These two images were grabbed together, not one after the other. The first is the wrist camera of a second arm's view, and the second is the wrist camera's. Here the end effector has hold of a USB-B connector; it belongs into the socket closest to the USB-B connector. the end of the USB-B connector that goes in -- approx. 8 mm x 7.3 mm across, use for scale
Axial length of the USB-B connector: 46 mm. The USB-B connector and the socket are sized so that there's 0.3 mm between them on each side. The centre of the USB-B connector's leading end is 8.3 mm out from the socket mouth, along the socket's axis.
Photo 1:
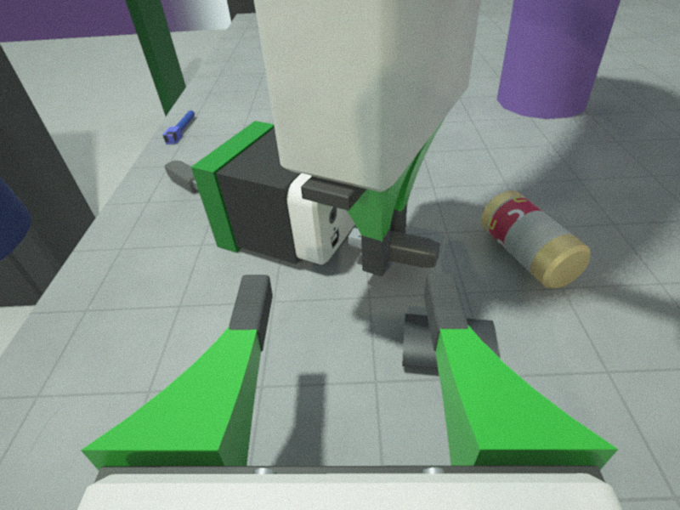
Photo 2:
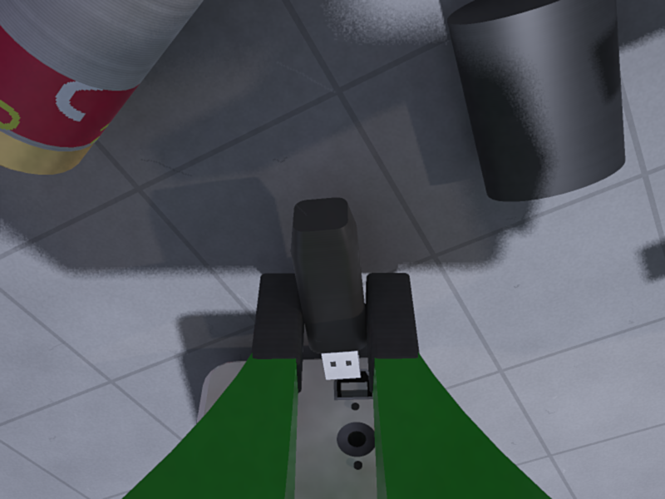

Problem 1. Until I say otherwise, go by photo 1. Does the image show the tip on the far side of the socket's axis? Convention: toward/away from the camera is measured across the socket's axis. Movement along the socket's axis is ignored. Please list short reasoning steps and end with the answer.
Photo 1: tip at (351, 237), socket at (335, 238)
Photo 2: tip at (343, 366), socket at (354, 384)
Let g be the gap along the axis, d the offset away from photo 1's camera, and s the offset downward in photo 1
s ≈ -2.7 mm
In photo 1 it looks 8.1 mm out along the axis: 0.92 g + 0.39 d = 8.1
In photo 2 it looks -2.6 mm across the axis (right is positive): -0.75 d + 0.66 s = -2.6
Solving: g = 8.3 mm, d = 1.1 mm
Answer: Yes
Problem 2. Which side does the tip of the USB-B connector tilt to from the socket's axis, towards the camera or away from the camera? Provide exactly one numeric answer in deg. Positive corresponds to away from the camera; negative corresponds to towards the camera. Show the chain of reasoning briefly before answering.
If it were straight, the USB-B connector would be seen about 69° from end-on
It's seen about 73° from end-on
Its back end leans 73 - 69 = 4° away from the camera, so its tip points towards the camera
Answer: -4
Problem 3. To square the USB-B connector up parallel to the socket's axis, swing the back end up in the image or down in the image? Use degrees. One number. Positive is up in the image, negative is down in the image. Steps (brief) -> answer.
Tip at (351, 237)
30 mm back along its center line: (406, 248)
If it were straight, that would be at (404, 251)
The difference has a component of 3.3 px up in the image
At about 1.97 px/mm, that's 3.3 / 1.97 = 1.7 mm
Its back end leans asin(1.7 / 30) = 3° that way, so its tip points down in the image
Answer: -3
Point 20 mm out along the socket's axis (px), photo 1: (369, 248)
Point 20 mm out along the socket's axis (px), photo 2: (353, 329)
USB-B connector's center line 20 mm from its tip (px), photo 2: (334, 308)
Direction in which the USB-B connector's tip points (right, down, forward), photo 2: [0.10, 0.75, 0.65]
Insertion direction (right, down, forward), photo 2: [0.03, 0.76, 0.65]
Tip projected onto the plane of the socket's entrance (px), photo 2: (343, 388)
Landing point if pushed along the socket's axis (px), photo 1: (337, 234)
